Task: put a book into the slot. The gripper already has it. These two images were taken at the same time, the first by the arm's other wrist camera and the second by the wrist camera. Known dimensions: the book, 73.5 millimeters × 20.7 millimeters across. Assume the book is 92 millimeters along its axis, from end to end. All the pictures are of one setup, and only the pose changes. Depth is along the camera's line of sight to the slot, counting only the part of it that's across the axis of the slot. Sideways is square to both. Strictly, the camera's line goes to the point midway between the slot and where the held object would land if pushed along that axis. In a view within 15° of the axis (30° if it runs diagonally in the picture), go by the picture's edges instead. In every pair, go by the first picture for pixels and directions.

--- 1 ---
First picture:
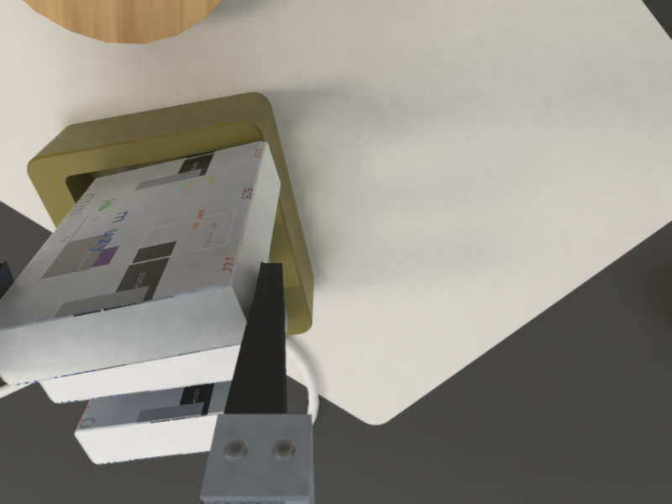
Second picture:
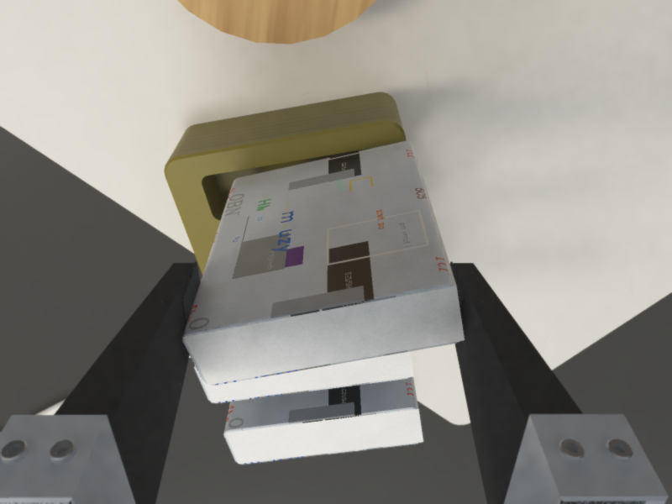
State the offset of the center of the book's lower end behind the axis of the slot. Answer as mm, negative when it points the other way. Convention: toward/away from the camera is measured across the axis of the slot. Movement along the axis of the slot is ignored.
-10

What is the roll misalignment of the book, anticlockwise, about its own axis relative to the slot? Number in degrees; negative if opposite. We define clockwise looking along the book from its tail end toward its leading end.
3

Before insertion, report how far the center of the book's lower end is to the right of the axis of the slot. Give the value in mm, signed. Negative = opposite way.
9
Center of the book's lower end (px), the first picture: (186, 182)
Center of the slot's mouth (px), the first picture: (158, 185)
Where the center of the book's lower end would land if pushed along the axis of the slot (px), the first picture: (189, 177)
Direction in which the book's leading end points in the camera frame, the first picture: [-0.01, -0.55, 0.84]

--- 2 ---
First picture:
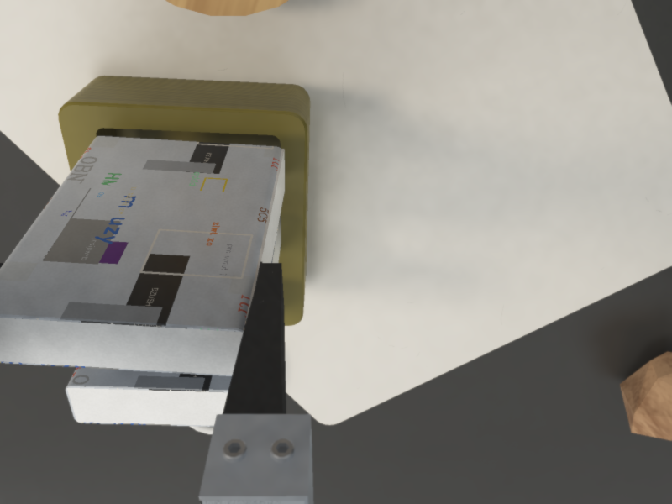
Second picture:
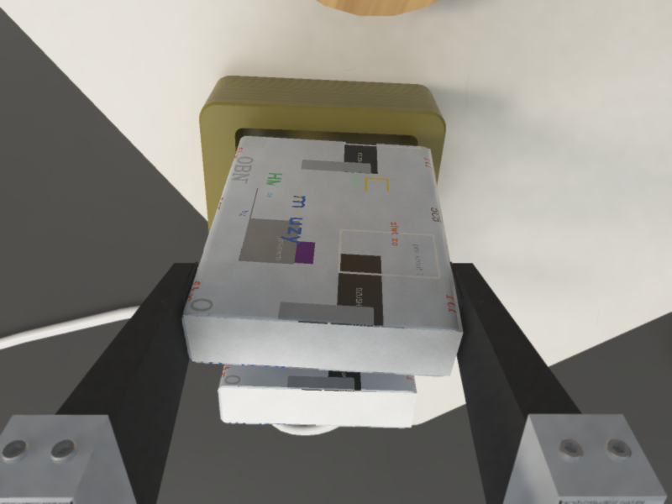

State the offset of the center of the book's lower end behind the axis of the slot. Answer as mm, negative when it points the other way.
-3

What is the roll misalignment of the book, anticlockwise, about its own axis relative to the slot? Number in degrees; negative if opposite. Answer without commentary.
0

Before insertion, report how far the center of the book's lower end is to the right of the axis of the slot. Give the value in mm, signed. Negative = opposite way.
2
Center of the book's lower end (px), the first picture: (191, 163)
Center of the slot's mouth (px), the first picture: (190, 156)
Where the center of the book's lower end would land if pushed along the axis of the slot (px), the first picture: (197, 152)
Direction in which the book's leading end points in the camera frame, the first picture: [0.04, -0.65, 0.76]

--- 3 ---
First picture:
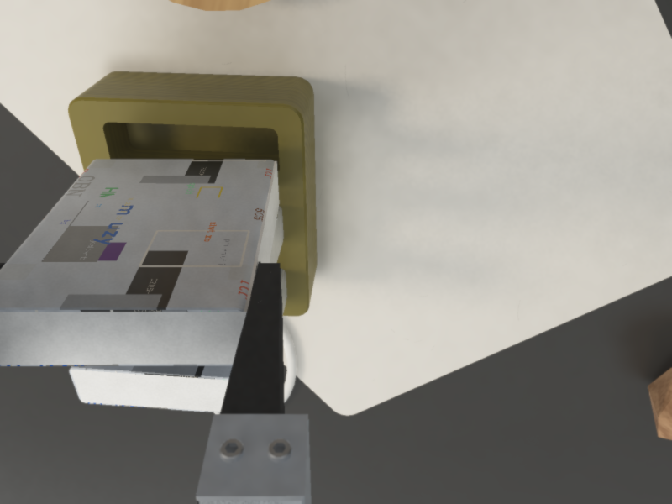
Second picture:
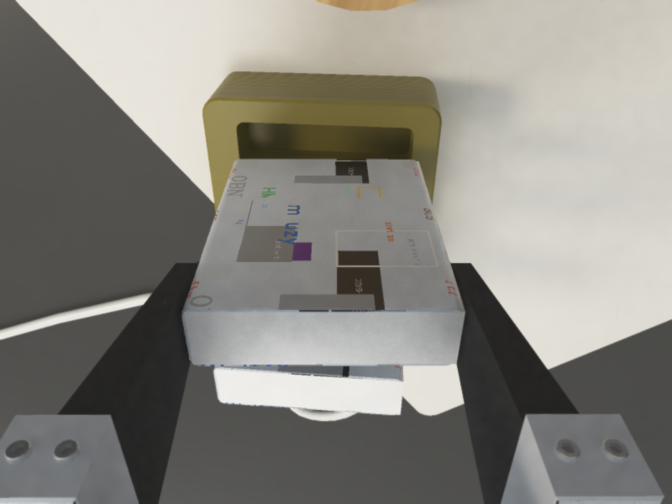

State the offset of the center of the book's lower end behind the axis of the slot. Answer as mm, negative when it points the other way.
4

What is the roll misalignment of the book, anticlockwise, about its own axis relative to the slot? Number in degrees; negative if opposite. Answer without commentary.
0

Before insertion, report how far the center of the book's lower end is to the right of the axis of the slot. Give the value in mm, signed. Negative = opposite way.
6
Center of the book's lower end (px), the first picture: (187, 182)
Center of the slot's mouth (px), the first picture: (192, 149)
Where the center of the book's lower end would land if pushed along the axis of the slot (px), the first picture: (199, 163)
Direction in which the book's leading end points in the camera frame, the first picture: [-0.01, -0.55, 0.84]

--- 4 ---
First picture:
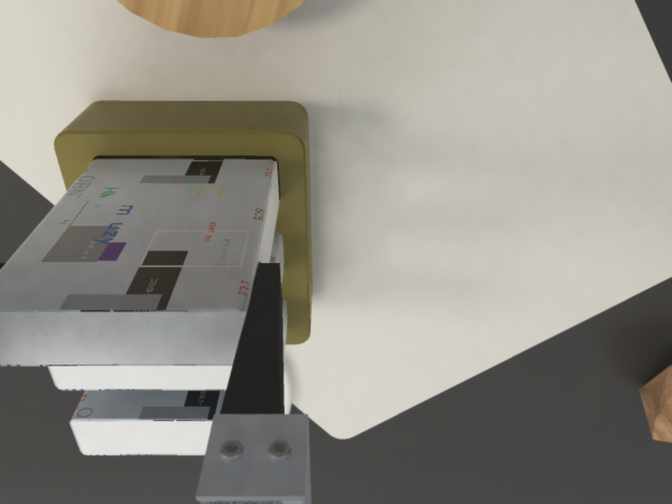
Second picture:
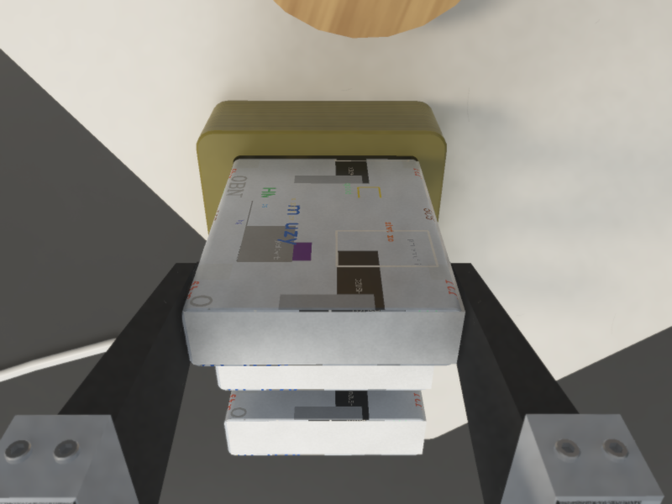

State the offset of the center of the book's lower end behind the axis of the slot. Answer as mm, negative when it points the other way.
0

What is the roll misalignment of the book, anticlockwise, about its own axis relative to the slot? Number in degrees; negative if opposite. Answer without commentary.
0

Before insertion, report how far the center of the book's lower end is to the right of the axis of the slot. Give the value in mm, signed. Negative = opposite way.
0
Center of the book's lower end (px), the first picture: (187, 182)
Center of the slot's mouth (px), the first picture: (188, 180)
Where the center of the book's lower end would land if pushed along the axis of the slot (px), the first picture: (188, 180)
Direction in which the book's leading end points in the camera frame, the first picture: [-0.01, -0.55, 0.84]

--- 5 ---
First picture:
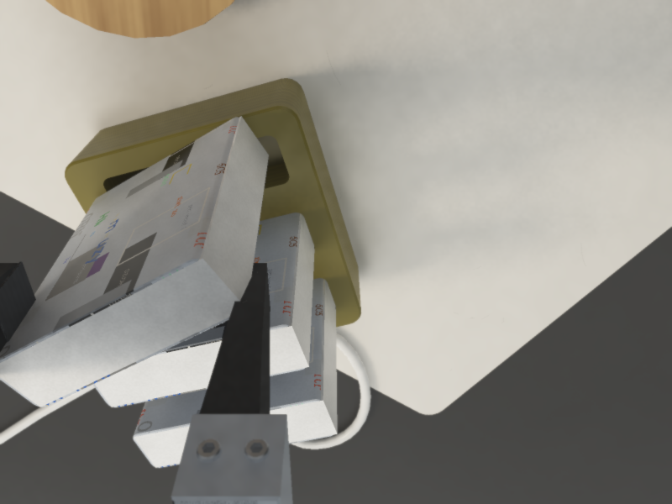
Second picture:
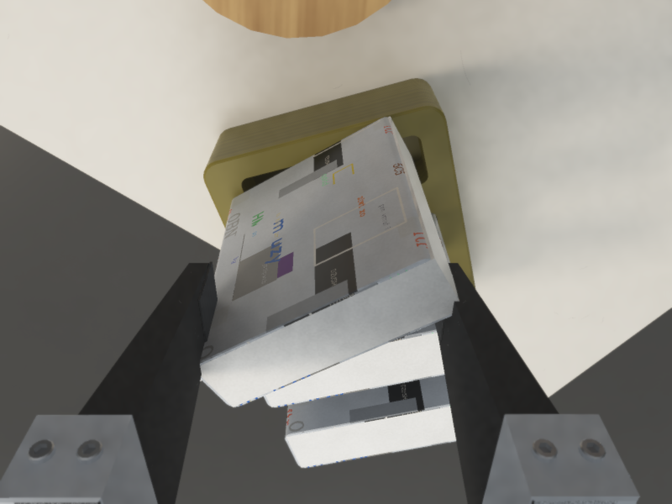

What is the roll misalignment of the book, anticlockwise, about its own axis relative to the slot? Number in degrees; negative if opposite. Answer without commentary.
14

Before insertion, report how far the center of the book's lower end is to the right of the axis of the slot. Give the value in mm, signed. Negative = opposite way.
-6
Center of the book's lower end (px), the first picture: (179, 179)
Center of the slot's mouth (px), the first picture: (196, 181)
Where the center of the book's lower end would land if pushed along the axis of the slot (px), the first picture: (179, 178)
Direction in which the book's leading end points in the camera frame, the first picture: [-0.04, -0.56, 0.83]

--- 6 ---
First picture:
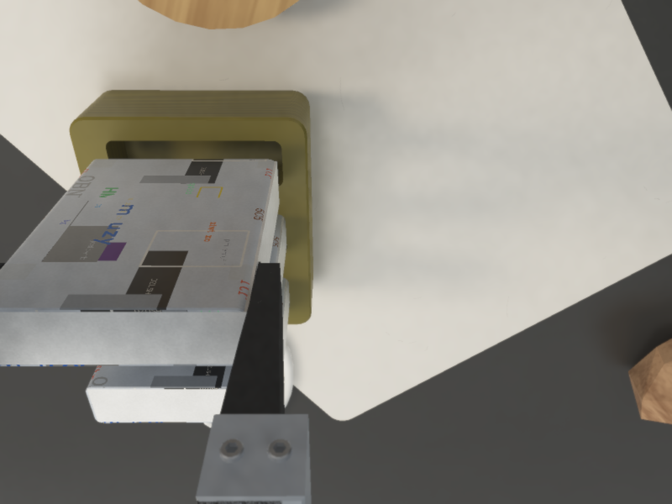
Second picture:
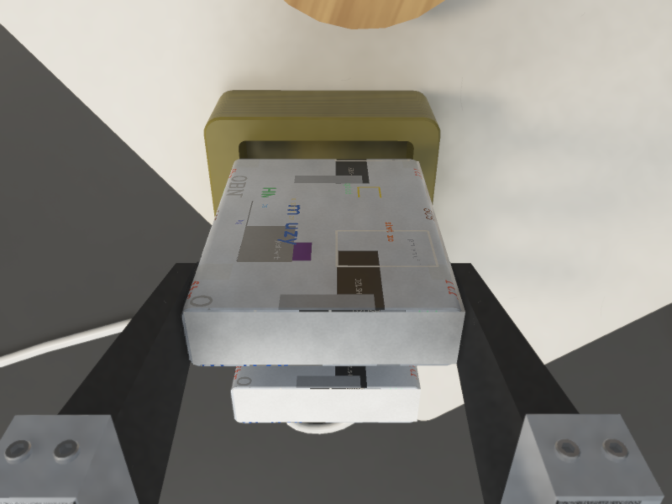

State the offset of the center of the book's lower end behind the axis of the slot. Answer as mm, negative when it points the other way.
0

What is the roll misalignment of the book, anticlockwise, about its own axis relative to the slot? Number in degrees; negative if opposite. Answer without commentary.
0

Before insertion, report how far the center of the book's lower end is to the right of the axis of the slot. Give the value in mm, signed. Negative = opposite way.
0
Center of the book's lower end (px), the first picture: (187, 182)
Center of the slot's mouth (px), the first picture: (196, 164)
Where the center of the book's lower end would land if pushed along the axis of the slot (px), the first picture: (196, 163)
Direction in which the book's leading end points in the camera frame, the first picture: [-0.01, -0.55, 0.84]
